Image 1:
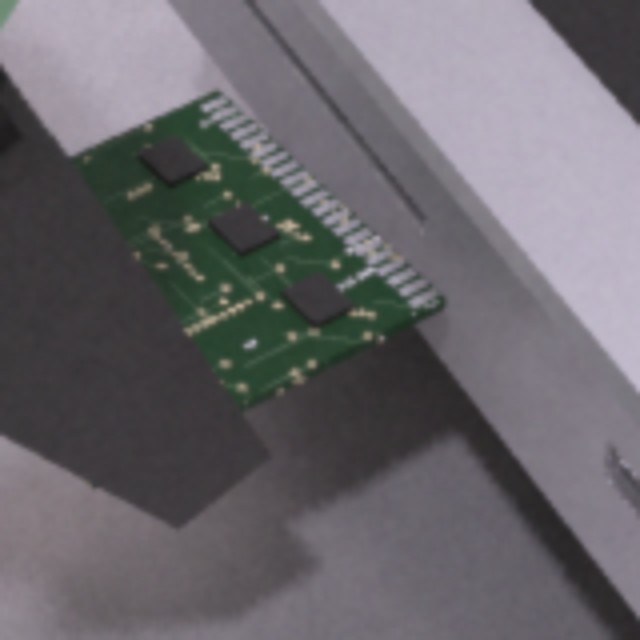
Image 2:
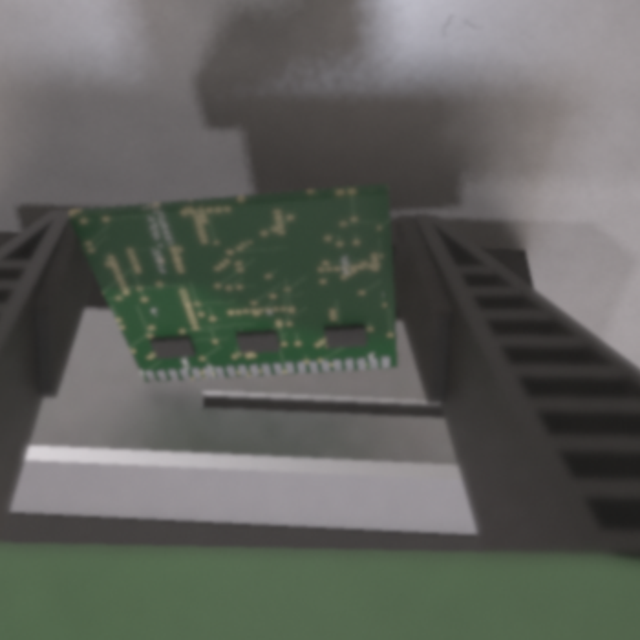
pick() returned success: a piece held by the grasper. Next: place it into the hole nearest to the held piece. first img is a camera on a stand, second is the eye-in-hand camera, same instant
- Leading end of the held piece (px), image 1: (328, 194)
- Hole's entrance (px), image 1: (328, 105)
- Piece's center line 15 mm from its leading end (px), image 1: (225, 244)
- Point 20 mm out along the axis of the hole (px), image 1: (179, 159)
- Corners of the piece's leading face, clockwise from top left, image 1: (220, 89), (446, 296), (445, 306), (220, 99)
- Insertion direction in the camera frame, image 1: [0.90, -0.31, 0.32]
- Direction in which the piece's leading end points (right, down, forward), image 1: [0.82, -0.35, 0.45]
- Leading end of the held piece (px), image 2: (269, 371)
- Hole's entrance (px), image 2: (330, 405)
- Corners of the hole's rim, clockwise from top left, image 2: (203, 393), (459, 404), (461, 417), (202, 406)
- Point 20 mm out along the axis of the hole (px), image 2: (339, 343)
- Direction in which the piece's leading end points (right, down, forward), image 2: [0.16, 0.68, 0.71]
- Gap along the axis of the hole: 6 mm
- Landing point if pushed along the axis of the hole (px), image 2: (268, 388)
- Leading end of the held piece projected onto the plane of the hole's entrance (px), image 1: (372, 178)

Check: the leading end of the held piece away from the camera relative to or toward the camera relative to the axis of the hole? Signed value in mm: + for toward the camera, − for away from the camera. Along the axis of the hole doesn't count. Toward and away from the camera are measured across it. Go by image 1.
+5

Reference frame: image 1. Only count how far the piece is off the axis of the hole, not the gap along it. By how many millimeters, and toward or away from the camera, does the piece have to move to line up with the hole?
5 mm away from the camera.

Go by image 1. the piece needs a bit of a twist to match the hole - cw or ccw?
cw

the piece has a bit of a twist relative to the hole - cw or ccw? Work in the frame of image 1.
ccw

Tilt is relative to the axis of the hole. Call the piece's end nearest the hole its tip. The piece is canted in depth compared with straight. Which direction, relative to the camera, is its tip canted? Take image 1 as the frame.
Away from the camera

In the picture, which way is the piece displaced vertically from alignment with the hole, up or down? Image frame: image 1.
Down

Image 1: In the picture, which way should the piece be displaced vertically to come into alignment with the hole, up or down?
Up

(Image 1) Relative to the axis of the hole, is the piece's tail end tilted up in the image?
No

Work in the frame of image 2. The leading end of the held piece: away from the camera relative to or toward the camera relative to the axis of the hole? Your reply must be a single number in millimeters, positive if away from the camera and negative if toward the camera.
+2

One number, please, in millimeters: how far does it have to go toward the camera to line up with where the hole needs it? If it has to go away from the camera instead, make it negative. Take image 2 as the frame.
+2 mm

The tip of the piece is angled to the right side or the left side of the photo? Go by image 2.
It is angled to the right side.

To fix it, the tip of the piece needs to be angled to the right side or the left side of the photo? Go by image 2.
It needs to be angled to the left side.
